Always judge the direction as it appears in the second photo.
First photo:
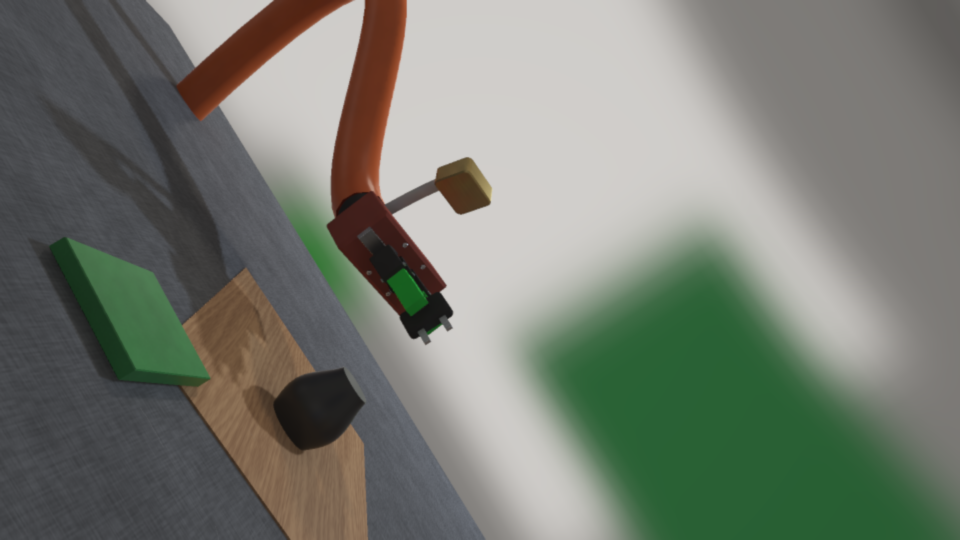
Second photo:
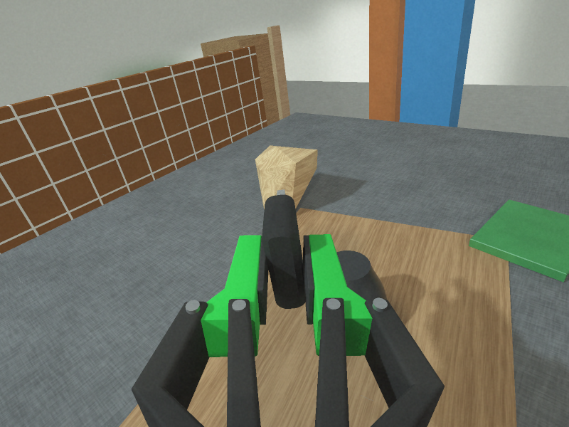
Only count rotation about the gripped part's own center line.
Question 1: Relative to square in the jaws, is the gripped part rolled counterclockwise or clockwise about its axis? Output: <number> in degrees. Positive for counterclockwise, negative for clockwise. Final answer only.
7
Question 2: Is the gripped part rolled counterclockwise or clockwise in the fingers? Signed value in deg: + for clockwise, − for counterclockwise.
-7
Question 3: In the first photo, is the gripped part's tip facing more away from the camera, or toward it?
toward
